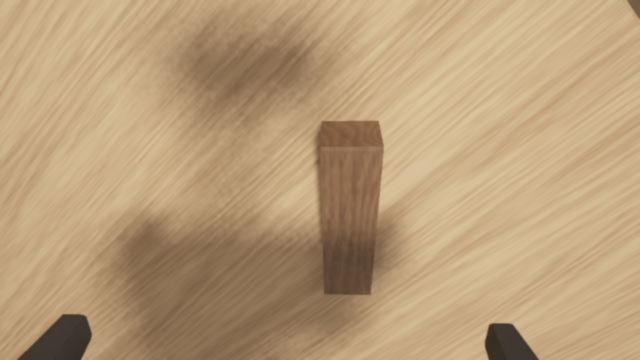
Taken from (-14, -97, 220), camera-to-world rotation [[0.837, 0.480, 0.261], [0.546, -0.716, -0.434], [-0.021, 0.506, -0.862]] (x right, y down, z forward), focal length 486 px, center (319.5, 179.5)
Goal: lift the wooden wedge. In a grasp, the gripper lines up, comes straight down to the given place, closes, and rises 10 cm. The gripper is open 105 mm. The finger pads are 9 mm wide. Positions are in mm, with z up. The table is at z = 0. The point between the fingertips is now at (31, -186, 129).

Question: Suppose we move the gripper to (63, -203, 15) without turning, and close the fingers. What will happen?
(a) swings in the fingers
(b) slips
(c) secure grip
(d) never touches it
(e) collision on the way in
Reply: c

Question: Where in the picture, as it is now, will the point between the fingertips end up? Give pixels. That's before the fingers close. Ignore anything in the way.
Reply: (342, 196)

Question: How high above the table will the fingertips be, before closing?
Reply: 15 mm
